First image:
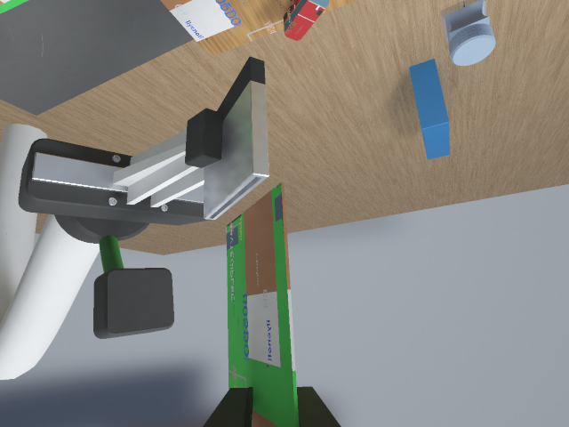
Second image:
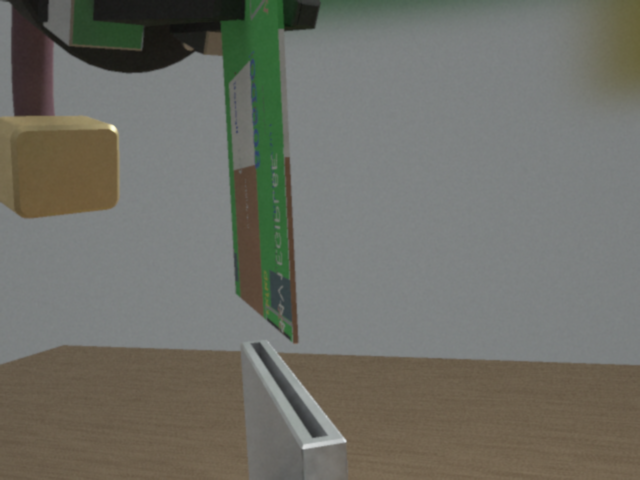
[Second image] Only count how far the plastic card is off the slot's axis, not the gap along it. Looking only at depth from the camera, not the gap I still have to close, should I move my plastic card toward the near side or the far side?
Toward the near side.
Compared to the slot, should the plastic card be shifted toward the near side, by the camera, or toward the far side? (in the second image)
Toward the near side, 18.2 mm.
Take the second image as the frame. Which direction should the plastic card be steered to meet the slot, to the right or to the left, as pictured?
It should be steered to the right.
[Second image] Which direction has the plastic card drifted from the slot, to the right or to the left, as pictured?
It has drifted to the left.
